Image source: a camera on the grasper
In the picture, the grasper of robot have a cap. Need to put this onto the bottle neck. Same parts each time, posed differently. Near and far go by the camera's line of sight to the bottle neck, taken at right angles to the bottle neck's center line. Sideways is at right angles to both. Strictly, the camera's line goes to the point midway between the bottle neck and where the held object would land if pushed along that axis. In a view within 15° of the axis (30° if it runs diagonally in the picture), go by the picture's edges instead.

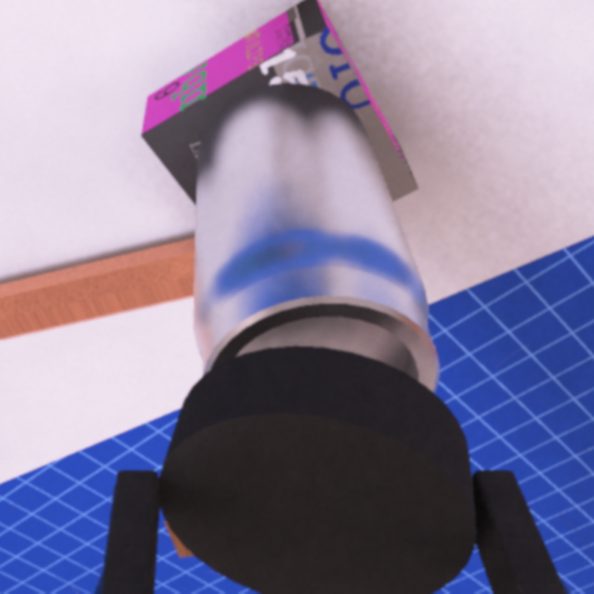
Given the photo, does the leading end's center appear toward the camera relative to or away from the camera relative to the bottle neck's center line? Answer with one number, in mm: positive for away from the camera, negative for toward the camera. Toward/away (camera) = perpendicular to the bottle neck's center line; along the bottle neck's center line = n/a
-3

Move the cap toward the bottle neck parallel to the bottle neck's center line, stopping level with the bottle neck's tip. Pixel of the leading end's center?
(307, 379)

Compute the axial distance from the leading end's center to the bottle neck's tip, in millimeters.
18 mm

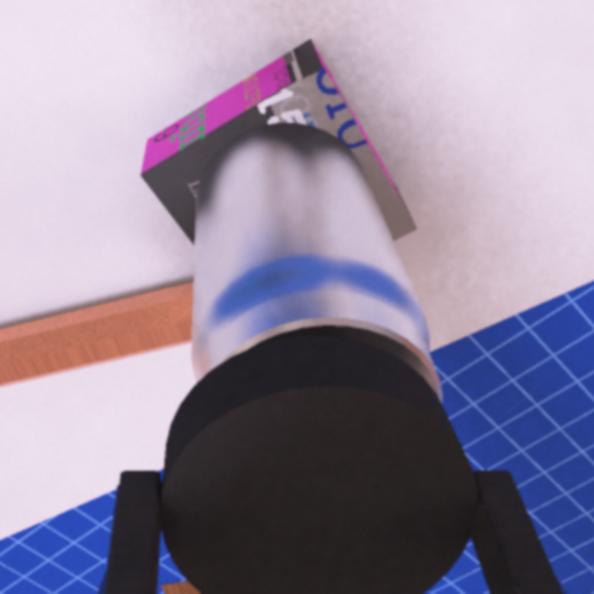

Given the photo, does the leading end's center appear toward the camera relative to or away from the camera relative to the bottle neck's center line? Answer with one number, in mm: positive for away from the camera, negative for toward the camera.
-3

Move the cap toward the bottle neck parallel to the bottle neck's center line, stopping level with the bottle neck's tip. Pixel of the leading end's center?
(300, 410)

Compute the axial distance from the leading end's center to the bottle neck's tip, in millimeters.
12 mm

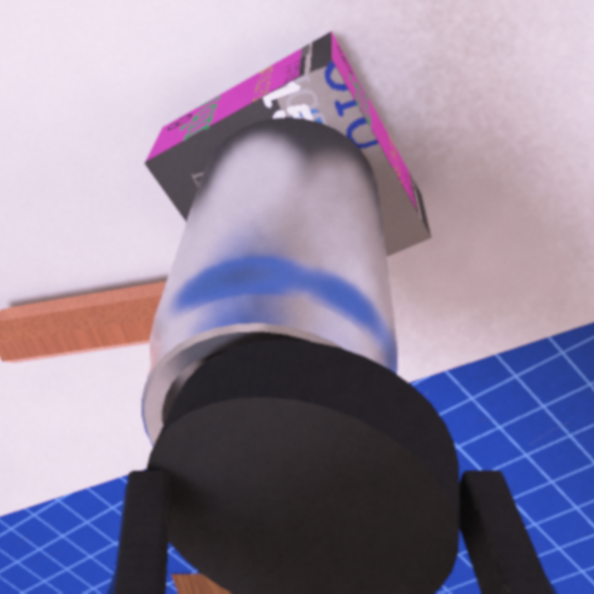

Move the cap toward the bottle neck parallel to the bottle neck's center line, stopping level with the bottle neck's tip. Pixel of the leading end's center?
(308, 432)

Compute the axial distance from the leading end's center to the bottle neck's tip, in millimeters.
6 mm

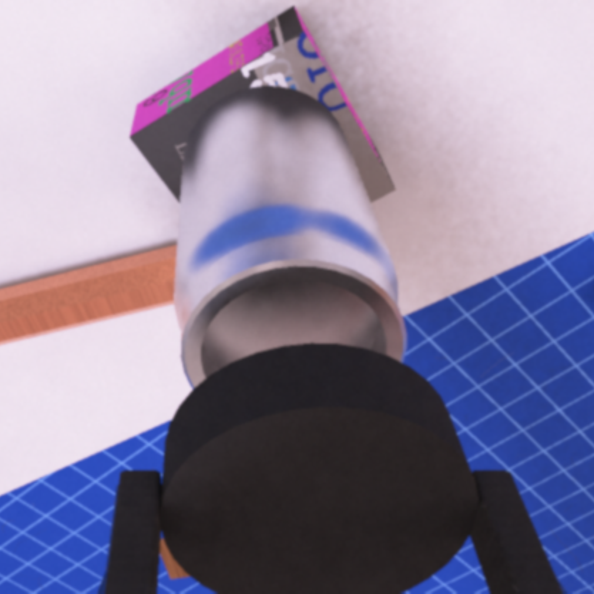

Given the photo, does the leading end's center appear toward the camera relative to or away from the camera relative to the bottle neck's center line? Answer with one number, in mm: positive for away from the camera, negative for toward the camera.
0

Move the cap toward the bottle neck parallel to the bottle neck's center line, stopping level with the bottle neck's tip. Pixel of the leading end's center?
(293, 355)

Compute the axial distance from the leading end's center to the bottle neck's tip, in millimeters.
27 mm

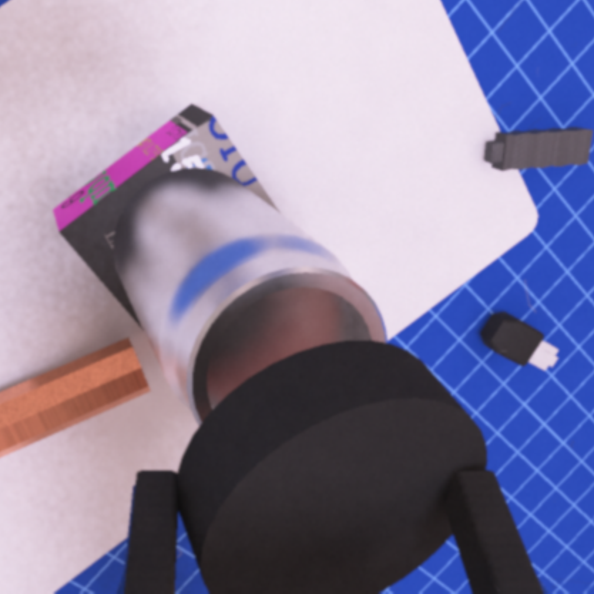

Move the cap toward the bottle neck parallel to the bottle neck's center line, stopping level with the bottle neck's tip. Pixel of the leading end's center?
(257, 375)

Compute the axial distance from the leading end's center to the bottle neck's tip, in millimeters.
31 mm

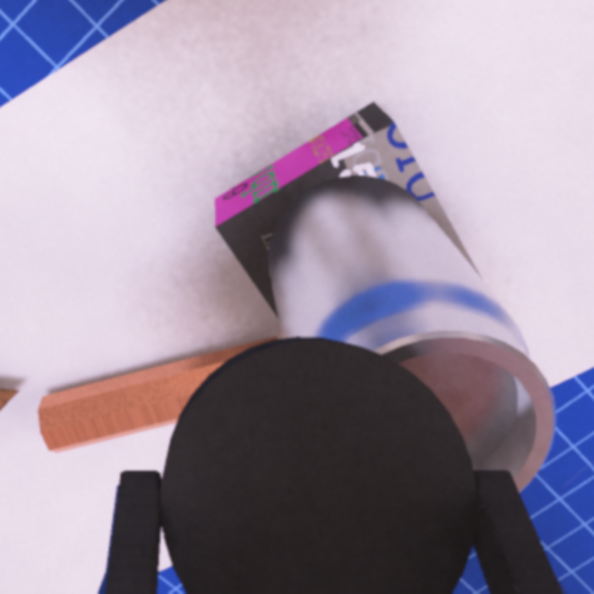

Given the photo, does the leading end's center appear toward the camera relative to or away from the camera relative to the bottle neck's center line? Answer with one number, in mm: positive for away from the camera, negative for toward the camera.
-10

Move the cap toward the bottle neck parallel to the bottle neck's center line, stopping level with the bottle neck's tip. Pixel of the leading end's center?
(298, 438)

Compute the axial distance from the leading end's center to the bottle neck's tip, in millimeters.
12 mm

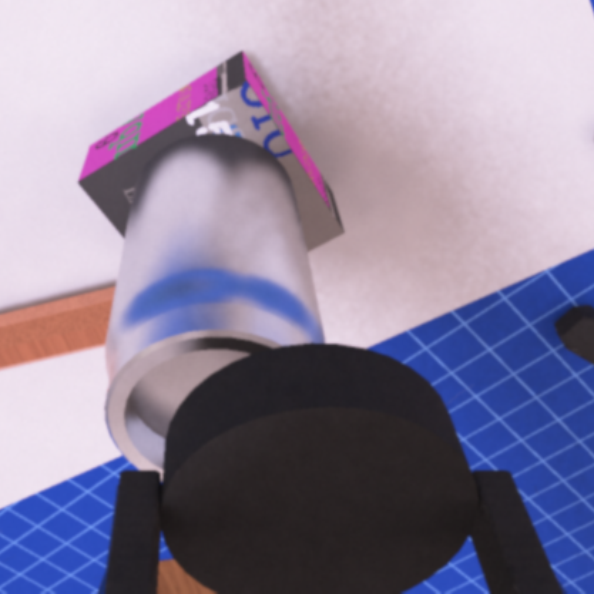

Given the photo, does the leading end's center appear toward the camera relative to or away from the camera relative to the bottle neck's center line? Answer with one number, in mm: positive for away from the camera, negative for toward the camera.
-12

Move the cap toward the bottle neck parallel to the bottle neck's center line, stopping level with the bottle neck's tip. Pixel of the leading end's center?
(296, 376)

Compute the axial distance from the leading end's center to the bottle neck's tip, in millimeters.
21 mm

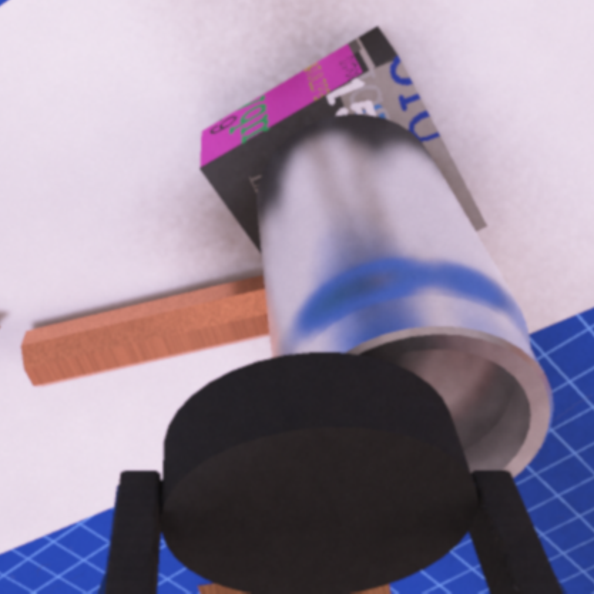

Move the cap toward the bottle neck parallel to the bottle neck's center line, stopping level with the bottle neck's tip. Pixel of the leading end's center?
(304, 432)

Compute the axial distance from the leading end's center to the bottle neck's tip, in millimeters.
4 mm
